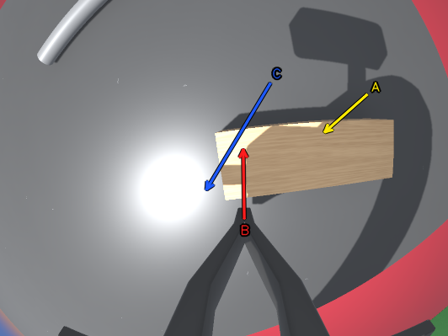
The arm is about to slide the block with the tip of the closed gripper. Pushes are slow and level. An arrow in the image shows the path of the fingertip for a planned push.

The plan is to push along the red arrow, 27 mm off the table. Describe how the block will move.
It slides, and turns clockwise by about 25° (seen from above).
